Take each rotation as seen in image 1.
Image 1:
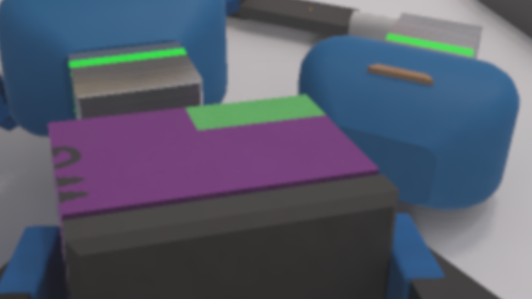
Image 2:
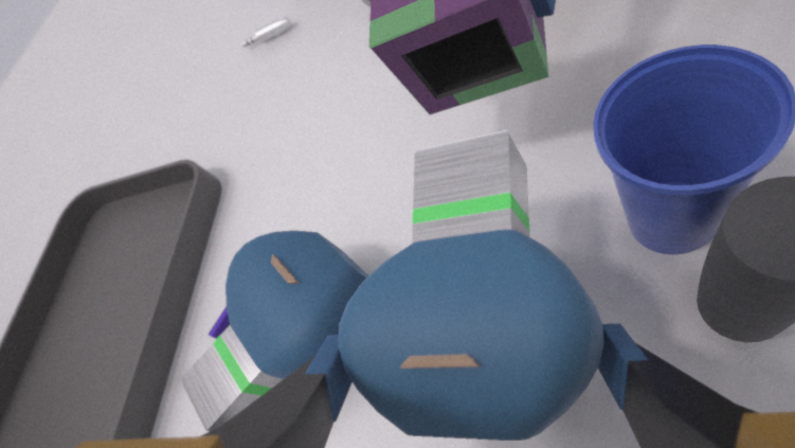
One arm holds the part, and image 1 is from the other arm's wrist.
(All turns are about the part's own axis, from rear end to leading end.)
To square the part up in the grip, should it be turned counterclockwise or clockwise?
Counterclockwise

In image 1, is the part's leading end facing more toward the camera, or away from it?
Toward
